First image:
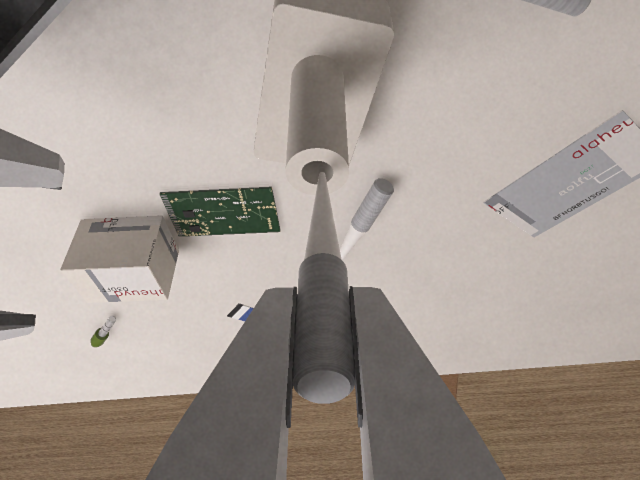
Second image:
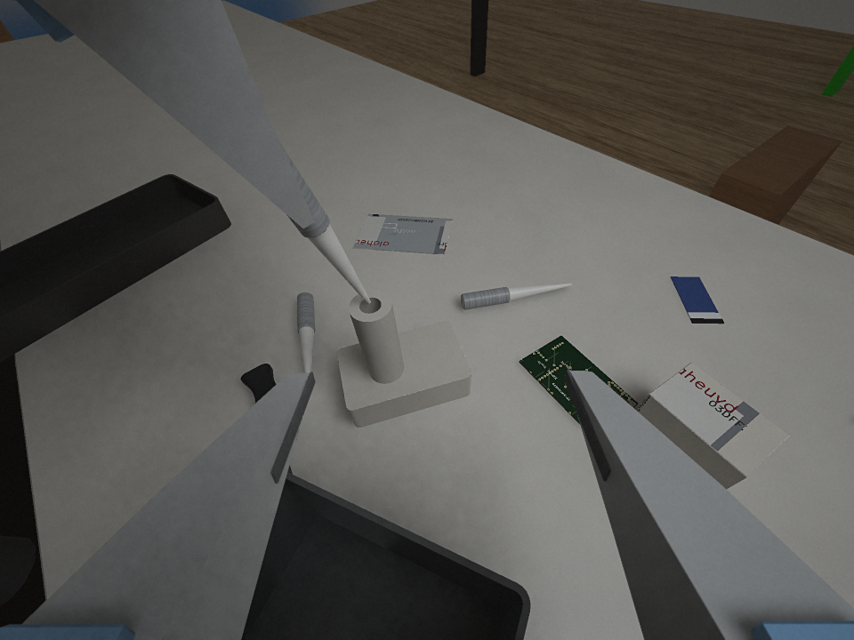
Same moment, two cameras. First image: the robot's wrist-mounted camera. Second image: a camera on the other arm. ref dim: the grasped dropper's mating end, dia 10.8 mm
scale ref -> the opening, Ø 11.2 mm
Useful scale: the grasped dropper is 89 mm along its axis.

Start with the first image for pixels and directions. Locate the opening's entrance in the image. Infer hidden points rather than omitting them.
(317, 172)
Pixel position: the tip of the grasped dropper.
(322, 174)
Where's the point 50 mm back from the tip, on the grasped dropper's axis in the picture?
(322, 265)
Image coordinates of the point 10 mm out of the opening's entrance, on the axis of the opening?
(317, 193)
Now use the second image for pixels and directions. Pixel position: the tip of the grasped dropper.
(368, 302)
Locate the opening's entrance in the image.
(370, 305)
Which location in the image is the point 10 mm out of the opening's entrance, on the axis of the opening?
(366, 291)
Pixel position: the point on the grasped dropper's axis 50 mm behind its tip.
(318, 231)
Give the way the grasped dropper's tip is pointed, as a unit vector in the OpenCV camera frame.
[0.26, 0.51, 0.82]
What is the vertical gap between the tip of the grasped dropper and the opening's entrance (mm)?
0.9 mm
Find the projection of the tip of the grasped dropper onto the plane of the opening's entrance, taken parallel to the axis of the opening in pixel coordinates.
(369, 303)
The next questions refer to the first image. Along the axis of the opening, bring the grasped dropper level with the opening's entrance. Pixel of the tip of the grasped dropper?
(322, 172)
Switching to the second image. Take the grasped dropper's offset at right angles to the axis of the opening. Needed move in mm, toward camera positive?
1.6 mm
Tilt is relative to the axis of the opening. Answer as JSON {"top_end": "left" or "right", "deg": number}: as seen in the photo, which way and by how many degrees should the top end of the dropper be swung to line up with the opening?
{"top_end": "right", "deg": 14}
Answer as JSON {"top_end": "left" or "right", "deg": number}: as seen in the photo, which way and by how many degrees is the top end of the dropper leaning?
{"top_end": "left", "deg": 14}
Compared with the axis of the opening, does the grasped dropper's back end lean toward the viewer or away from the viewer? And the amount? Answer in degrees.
toward, 3°
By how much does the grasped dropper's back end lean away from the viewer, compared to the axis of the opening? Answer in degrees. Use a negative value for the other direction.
-3
